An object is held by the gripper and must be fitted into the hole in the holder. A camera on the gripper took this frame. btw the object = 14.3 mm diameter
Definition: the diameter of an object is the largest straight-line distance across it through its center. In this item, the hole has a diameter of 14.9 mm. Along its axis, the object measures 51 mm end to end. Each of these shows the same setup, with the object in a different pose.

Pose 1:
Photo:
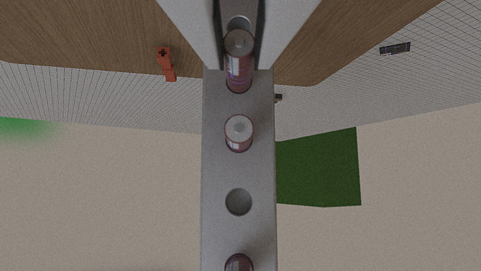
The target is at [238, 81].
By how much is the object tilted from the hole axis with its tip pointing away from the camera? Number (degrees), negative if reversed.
0
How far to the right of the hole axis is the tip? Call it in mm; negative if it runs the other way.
0.0
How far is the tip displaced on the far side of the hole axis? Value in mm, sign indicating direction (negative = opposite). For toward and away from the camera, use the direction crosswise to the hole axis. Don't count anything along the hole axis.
0.0
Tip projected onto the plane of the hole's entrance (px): [238, 81]
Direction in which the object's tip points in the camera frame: [0.00, 0.17, 0.99]
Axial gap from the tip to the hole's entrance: 0.2 mm

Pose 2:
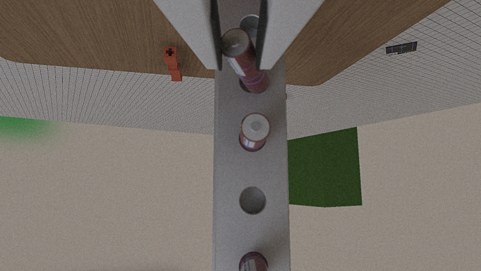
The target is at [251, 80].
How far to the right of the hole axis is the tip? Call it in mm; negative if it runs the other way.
3.7
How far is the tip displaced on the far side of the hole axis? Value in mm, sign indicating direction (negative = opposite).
-1.4
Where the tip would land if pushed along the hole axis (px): [257, 83]
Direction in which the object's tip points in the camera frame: [0.27, 0.19, 0.94]
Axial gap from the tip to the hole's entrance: 1.9 mm

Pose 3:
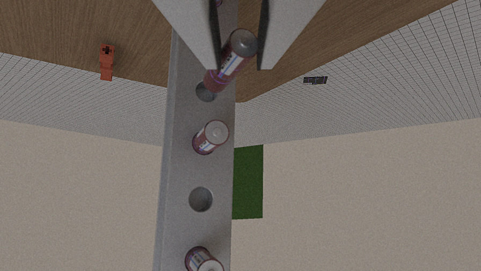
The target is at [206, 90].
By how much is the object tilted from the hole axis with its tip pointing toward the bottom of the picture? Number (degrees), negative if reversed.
-1
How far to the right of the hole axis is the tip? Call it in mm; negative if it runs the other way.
-0.2
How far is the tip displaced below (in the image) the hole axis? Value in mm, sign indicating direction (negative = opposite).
2.3
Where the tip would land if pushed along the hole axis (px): [206, 94]
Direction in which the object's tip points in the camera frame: [-0.34, 0.18, 0.92]
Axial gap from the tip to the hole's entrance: 23.8 mm

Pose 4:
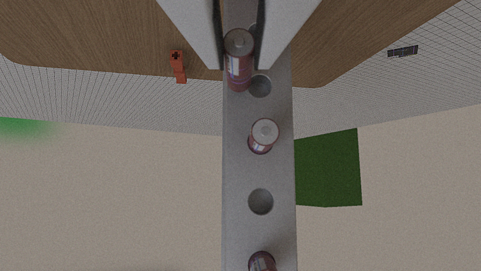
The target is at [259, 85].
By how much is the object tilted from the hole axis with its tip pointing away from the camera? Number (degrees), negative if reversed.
0
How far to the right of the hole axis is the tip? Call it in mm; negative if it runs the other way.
-13.0
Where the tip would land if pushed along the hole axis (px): [238, 85]
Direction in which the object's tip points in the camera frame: [0.00, 0.17, 0.99]
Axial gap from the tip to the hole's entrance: 7.4 mm

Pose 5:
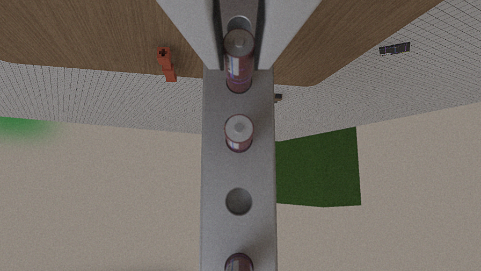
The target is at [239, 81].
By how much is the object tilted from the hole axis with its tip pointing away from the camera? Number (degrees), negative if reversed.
0
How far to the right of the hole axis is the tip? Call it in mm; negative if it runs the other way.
-0.1
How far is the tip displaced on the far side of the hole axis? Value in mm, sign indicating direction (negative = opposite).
-0.1
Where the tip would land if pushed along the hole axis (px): [238, 81]
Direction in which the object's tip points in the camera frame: [0.00, 0.17, 0.99]
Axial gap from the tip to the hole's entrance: 0.6 mm

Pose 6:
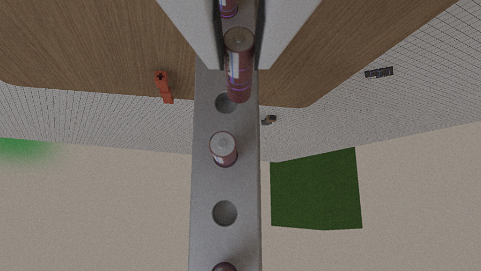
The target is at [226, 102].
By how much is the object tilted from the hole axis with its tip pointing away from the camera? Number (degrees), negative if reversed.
-7
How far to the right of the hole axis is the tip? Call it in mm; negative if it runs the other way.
8.6
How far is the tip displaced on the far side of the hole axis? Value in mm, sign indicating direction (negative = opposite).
-1.8
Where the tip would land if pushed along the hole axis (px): [239, 104]
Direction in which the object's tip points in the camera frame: [0.00, 0.35, 0.94]
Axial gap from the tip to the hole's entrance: 19.7 mm

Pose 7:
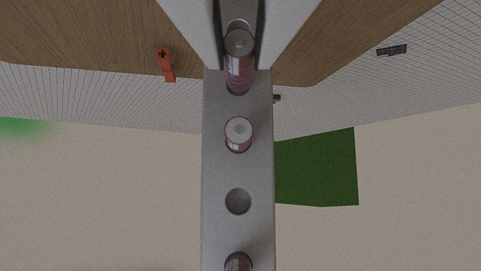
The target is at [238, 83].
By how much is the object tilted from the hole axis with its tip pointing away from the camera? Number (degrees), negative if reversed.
0
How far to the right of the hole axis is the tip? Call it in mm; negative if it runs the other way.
0.3
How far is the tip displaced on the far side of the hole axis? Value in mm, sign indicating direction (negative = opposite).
0.0
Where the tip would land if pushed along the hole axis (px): [238, 83]
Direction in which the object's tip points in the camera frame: [0.00, 0.17, 0.99]
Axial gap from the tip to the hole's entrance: 4.3 mm

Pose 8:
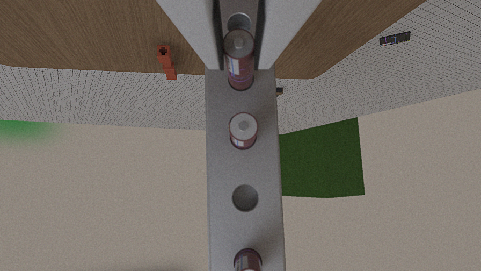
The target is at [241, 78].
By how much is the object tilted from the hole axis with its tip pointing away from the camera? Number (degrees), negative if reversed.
2
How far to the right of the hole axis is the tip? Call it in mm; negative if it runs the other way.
-0.2
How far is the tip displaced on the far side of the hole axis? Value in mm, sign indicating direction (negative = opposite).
-0.1
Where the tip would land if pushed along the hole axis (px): [240, 78]
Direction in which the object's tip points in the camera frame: [0.02, 0.12, 0.99]
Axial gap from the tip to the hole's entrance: 1.3 mm
